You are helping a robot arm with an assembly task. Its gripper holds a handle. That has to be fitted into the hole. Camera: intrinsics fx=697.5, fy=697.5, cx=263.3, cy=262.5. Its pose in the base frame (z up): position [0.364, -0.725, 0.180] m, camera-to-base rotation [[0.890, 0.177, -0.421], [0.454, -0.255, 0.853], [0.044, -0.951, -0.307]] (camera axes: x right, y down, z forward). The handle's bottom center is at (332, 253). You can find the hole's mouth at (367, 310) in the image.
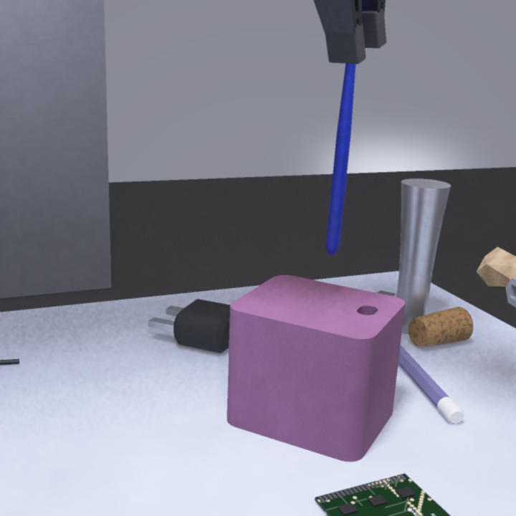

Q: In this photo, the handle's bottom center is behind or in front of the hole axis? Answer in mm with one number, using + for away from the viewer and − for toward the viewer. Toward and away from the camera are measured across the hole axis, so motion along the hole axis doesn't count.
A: 12.4

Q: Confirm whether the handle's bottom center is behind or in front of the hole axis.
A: behind

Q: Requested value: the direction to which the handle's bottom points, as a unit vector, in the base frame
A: [0.00, -0.07, -1.00]

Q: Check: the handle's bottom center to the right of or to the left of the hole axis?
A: left

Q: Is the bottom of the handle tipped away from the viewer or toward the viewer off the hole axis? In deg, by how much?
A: toward, 4 degrees

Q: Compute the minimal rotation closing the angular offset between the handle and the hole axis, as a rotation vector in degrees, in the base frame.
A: [4, 0, 0]

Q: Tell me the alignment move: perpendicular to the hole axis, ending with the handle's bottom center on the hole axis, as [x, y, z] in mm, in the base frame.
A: [21.8, -5.7, 0.0]

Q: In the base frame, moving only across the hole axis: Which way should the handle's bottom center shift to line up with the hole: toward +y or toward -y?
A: -y

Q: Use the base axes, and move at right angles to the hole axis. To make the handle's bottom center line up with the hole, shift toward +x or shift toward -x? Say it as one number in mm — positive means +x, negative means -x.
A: 21.8

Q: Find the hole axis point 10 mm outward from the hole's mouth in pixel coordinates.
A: (369, 290)

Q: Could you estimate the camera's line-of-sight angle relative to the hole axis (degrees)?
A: 69 degrees

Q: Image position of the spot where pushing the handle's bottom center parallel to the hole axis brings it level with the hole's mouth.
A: (328, 297)

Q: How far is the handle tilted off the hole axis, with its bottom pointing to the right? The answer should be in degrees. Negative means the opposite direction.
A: -1

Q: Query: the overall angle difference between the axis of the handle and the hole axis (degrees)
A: 4 degrees
